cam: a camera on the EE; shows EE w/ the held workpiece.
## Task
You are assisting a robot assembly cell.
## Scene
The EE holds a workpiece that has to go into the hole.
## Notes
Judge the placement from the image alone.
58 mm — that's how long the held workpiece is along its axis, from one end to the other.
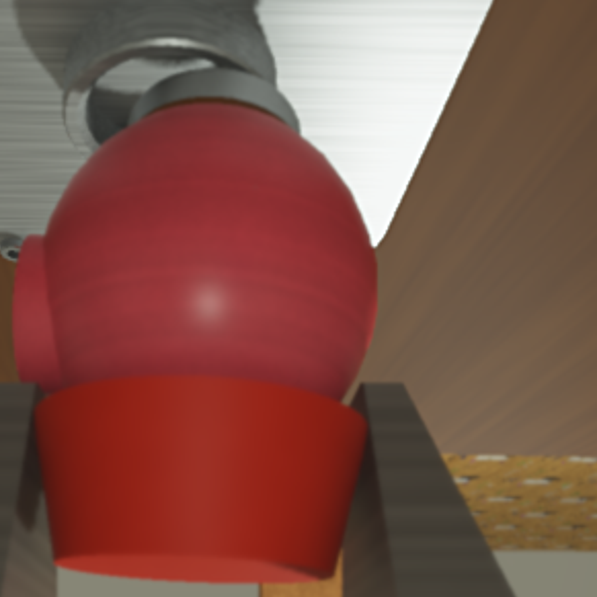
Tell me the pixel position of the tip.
(214, 128)

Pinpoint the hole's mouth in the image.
(170, 126)

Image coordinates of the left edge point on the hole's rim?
(85, 126)

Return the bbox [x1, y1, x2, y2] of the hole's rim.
[84, 61, 256, 179]

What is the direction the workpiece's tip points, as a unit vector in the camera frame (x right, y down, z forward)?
[0.04, -0.97, 0.23]

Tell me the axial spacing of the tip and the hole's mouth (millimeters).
1 mm

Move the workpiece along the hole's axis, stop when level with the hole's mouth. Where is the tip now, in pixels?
(214, 119)

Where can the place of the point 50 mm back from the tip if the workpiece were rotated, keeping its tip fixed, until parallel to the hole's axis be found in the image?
(216, 502)

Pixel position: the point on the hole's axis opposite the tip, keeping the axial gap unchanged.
(170, 135)

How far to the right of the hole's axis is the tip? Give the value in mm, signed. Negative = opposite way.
+6

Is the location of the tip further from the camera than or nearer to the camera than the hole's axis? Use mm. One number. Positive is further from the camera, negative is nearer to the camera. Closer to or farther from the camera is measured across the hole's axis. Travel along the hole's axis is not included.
-2

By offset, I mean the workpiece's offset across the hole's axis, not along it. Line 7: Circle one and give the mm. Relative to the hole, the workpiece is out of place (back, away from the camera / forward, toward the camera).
Forward, toward the camera, 2 mm

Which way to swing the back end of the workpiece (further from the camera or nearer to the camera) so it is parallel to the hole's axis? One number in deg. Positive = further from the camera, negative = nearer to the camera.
-2

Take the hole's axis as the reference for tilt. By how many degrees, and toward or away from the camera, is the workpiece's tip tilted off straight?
2 degrees, toward the camera.

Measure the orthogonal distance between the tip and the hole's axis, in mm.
6 mm
